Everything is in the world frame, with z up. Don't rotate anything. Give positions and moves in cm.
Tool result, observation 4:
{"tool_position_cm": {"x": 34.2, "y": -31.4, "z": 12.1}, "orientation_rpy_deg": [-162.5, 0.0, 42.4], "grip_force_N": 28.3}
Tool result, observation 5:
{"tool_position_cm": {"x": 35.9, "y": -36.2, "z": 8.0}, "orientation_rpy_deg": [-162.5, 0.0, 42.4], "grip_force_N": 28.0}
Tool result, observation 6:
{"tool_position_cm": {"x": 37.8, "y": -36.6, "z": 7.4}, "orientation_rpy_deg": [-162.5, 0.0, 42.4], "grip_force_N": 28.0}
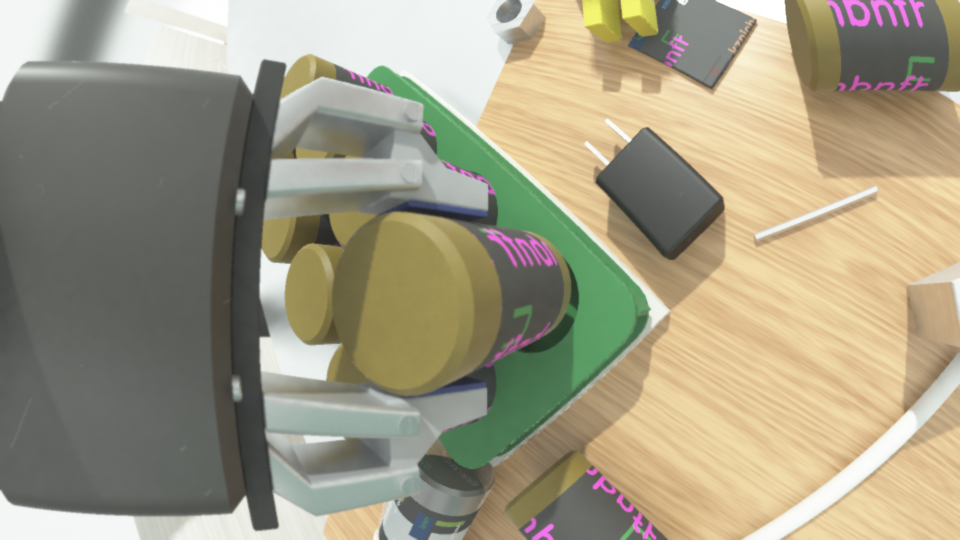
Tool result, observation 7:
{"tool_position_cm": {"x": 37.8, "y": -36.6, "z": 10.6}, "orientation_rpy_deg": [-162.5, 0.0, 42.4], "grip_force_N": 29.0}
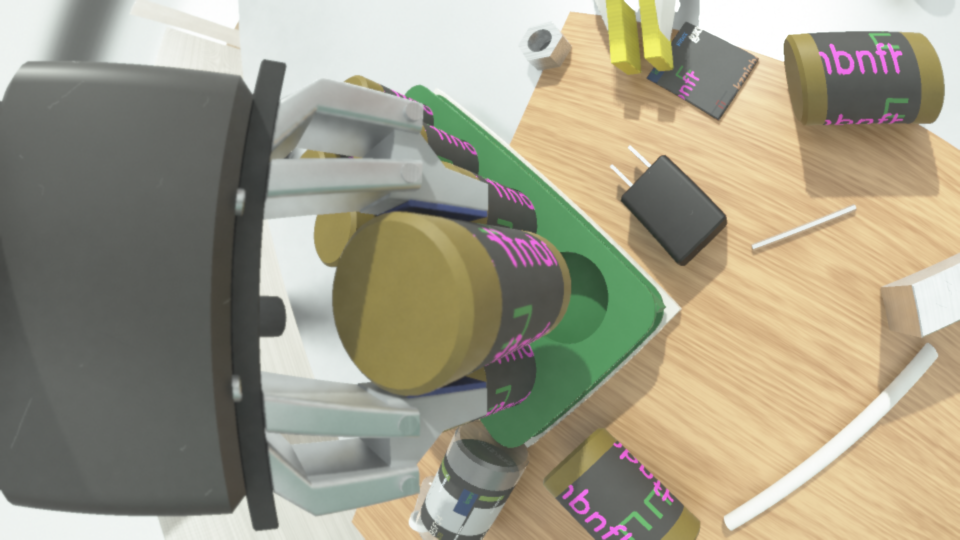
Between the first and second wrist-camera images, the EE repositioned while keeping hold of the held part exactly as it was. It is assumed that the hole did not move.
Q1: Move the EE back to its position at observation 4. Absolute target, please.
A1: {"x": 34.2, "y": -31.4, "z": 12.1}
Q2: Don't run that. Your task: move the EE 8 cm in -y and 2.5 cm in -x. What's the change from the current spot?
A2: {"x": -2.5, "y": -8.0, "z": 0.0}
